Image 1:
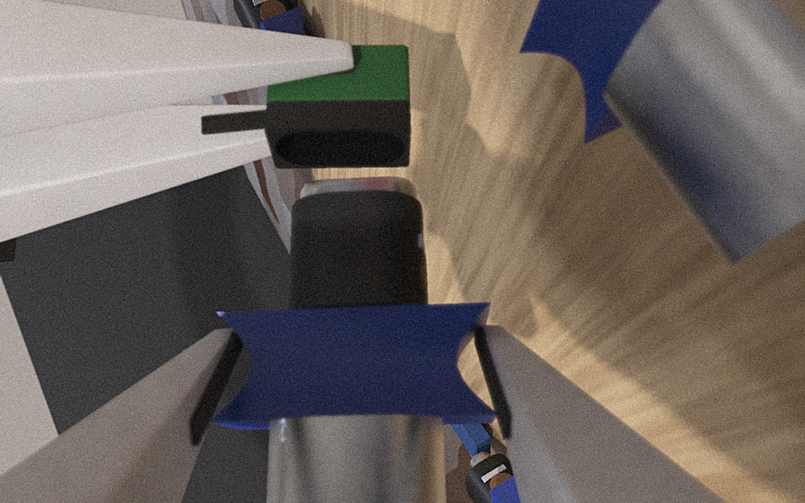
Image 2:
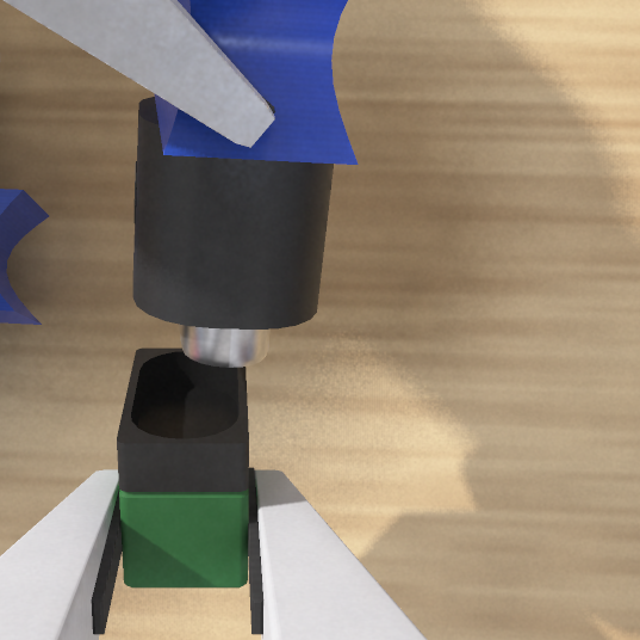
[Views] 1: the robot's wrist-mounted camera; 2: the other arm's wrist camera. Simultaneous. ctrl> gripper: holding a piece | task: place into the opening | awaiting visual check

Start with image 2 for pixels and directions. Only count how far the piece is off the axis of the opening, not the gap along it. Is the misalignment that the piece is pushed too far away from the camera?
Yes
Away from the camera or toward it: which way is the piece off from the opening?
away
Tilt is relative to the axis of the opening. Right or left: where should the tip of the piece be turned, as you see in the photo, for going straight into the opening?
right
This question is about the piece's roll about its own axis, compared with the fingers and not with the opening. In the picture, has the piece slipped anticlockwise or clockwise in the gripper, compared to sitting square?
anticlockwise
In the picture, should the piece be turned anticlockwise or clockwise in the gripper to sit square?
clockwise
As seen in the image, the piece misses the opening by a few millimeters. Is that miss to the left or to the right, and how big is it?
To the right, 5.0 mm
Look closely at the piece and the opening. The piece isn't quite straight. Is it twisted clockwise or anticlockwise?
anticlockwise
